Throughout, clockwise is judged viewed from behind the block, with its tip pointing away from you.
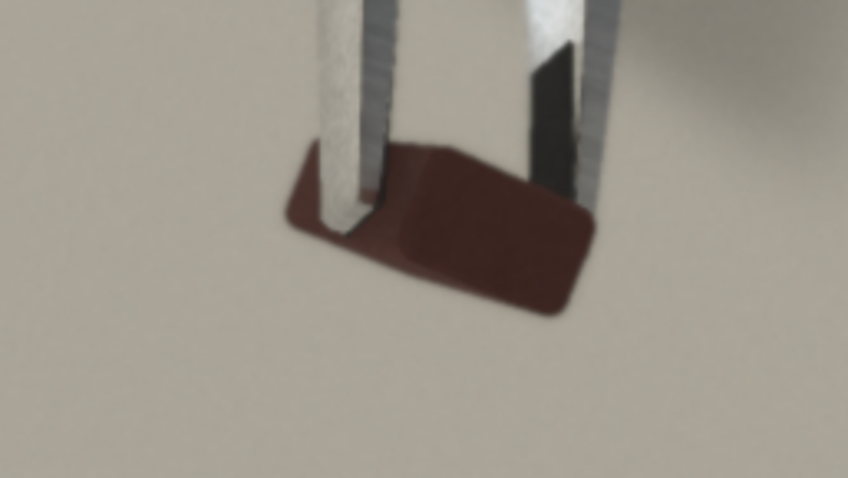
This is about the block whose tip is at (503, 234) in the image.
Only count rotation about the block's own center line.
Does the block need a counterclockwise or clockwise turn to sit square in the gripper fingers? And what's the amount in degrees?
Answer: Clockwise, 7°
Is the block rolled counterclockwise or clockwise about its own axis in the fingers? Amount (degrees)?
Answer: Counterclockwise, 7°
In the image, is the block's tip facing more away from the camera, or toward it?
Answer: Toward
